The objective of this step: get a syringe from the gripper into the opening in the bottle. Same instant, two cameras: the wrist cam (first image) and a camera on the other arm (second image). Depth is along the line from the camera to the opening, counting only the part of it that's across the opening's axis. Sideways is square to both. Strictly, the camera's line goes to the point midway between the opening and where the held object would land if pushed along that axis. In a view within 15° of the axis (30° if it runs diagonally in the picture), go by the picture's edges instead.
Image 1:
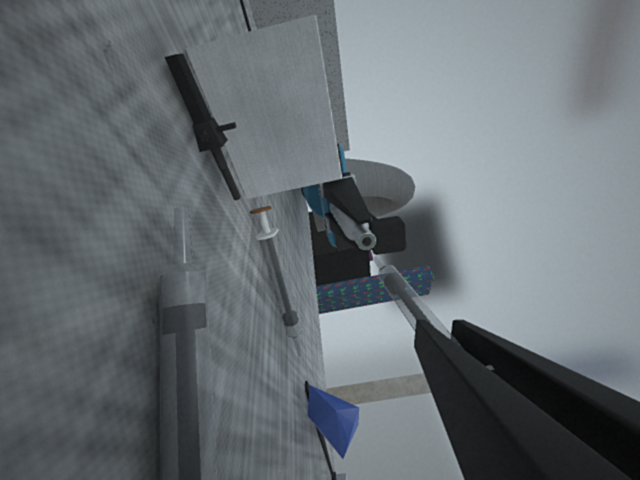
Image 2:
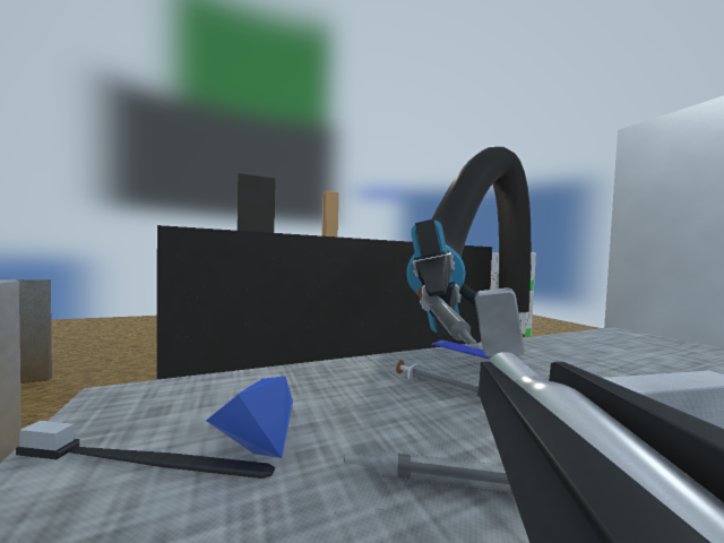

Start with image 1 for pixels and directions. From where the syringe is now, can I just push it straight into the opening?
No. Shift the syringe 0.23 cm to the right. Then slide it straight in.
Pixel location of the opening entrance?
(366, 241)
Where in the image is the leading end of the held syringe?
(375, 258)
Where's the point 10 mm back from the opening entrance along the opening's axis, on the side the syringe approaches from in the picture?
(371, 247)
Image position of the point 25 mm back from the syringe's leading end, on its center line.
(391, 278)
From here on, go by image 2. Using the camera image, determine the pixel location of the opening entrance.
(502, 369)
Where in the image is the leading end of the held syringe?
(474, 345)
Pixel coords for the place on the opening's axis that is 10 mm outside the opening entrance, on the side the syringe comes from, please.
(490, 357)
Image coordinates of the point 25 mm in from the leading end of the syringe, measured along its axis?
(457, 327)
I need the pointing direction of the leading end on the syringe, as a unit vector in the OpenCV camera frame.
[0.00, 0.16, -0.99]
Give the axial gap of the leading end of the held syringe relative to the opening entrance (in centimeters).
2.68
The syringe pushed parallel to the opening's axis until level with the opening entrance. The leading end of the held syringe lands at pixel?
(501, 375)
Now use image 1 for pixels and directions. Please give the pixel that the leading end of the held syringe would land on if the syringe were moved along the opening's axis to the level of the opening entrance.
(363, 242)
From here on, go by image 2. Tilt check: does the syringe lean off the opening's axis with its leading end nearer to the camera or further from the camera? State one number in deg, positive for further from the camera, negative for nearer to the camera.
0
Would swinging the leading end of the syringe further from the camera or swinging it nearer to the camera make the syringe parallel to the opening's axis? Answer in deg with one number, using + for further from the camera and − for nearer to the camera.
0
